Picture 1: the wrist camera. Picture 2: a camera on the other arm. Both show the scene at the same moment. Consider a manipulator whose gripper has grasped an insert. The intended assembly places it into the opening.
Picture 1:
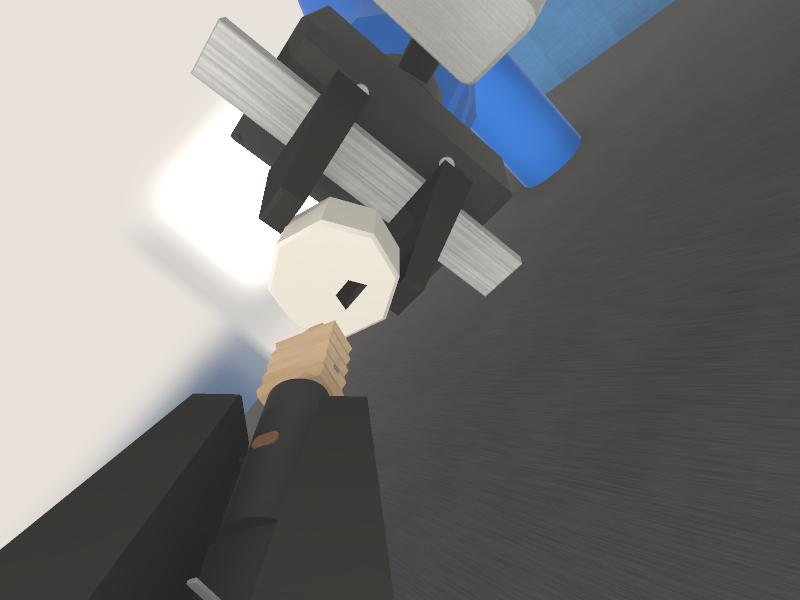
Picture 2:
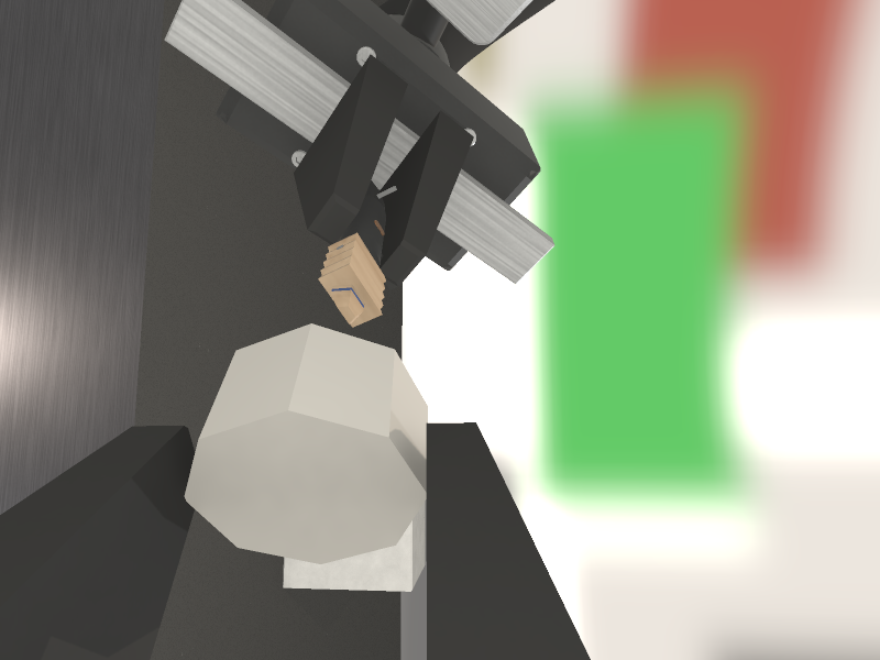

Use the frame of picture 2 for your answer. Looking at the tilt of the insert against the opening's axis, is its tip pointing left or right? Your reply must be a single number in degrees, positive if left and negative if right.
1
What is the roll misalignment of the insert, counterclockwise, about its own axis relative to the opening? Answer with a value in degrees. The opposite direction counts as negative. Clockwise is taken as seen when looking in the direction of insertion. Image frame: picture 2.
-27
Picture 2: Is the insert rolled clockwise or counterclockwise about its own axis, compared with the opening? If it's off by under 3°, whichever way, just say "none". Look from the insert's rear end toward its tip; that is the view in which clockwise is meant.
clockwise
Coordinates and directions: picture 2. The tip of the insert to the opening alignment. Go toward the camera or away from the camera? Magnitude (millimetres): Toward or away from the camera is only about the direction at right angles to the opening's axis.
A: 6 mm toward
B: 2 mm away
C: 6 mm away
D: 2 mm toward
B
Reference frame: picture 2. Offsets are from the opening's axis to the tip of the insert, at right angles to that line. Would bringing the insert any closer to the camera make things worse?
Yes
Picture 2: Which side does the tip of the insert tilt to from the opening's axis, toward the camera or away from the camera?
toward
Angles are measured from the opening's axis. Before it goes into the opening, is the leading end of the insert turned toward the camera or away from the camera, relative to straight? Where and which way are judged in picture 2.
toward
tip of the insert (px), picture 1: (318, 328)
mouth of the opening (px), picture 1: (349, 292)
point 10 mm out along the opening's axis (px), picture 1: (345, 316)
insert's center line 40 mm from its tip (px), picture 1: (262, 526)
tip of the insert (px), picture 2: (347, 313)
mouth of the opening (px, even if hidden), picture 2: (296, 399)
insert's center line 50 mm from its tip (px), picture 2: (370, 200)
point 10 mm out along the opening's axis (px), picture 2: (308, 354)
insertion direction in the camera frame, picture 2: [0.02, 0.60, -0.80]
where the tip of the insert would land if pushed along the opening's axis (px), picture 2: (331, 397)
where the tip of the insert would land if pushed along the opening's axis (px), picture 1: (331, 278)
